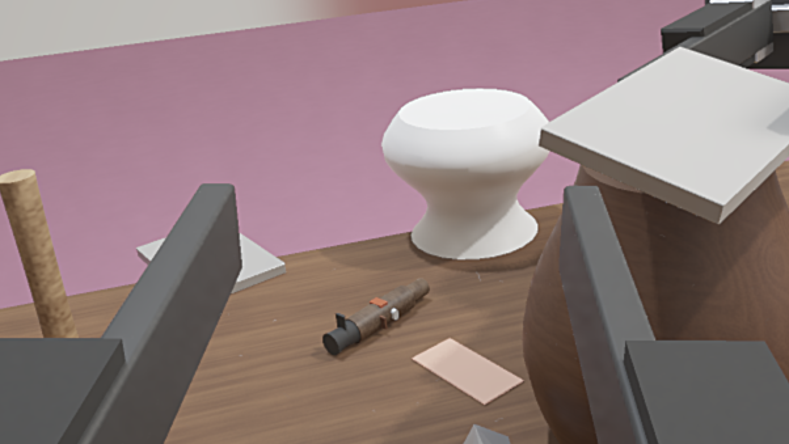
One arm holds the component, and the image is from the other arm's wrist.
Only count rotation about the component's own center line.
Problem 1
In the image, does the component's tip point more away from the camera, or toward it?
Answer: toward
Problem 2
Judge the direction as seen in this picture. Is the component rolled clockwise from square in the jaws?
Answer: yes
